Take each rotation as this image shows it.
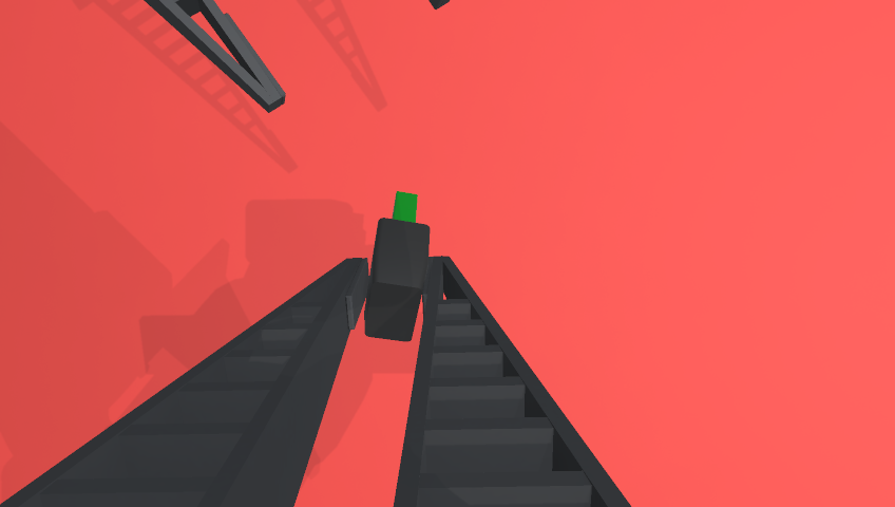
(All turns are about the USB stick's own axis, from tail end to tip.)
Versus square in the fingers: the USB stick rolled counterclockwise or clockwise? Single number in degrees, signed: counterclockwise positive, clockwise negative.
-13
